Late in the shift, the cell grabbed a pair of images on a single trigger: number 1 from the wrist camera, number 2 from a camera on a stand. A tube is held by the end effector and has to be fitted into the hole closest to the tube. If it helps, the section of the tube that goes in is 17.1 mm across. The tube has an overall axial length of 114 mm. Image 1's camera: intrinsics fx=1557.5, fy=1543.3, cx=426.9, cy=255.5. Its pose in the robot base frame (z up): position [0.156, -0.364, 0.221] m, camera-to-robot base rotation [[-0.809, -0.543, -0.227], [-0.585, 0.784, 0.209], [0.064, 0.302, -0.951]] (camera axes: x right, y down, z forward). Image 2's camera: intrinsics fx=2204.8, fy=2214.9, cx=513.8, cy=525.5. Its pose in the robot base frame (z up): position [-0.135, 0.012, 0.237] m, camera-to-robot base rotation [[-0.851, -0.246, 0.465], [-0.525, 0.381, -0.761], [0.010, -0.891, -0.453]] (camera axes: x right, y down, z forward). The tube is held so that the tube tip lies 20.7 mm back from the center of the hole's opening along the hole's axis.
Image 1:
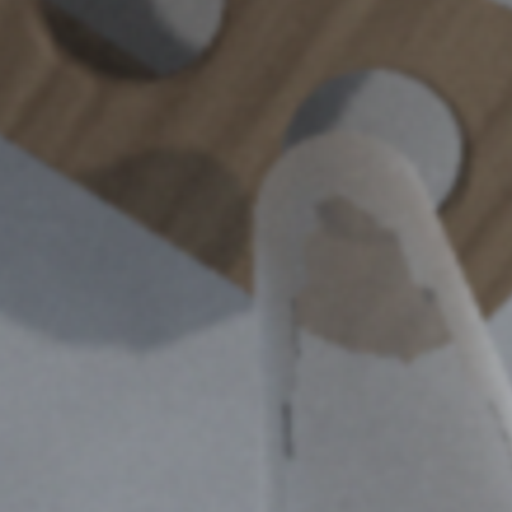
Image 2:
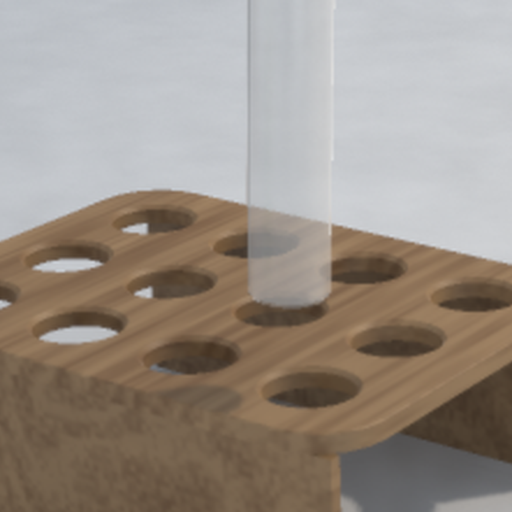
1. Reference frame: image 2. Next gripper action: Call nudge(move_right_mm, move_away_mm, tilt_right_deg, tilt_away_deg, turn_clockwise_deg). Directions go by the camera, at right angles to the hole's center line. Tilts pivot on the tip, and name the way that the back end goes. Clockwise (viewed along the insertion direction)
nudge(3.7, 0.0, -2, -1, 0)
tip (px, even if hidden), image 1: (342, 212)
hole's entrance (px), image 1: (372, 161)
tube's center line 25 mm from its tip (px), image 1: (358, 288)
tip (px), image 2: (288, 295)
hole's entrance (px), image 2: (309, 386)
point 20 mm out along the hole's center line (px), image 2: (306, 297)
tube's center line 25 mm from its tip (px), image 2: (289, 178)
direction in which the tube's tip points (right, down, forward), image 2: [-0.05, 0.90, 0.43]
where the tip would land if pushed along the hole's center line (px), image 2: (292, 387)
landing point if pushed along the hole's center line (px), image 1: (339, 162)

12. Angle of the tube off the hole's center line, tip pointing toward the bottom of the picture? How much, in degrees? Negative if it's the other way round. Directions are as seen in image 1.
1
